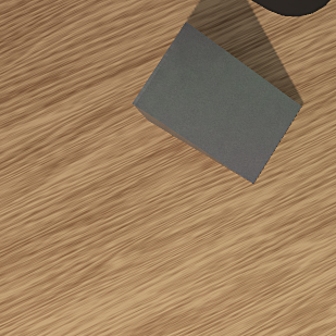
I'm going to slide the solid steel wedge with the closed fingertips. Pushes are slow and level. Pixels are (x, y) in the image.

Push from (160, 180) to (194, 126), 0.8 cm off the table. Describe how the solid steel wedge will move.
It slides along with almost no turn.
